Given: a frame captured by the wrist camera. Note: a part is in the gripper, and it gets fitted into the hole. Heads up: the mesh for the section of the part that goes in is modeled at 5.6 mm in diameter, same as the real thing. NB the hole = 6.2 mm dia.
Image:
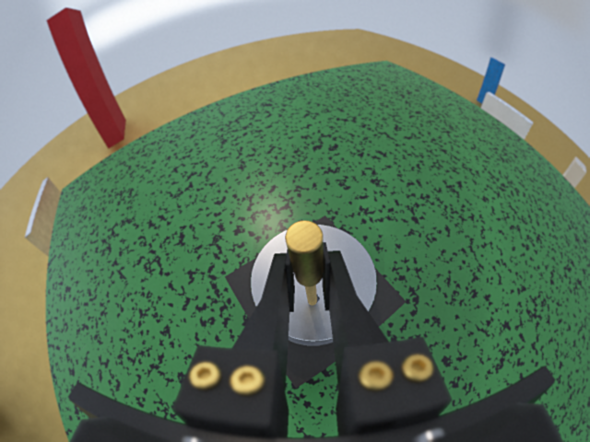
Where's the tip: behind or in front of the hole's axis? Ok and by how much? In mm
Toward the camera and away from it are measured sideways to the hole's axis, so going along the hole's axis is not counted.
In front, 2.5 mm

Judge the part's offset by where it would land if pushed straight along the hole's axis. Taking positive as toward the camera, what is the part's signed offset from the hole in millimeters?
+2.5 mm

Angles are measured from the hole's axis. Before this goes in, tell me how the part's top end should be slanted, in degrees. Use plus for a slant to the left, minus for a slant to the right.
-2°

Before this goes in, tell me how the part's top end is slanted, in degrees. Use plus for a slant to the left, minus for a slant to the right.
+2°
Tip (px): [312, 300]
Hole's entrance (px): [314, 298]
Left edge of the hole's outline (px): [309, 298]
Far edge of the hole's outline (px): [314, 293]
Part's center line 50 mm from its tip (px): [308, 267]
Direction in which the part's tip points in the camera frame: [0.10, 0.56, 0.82]
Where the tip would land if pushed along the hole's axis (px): [312, 302]
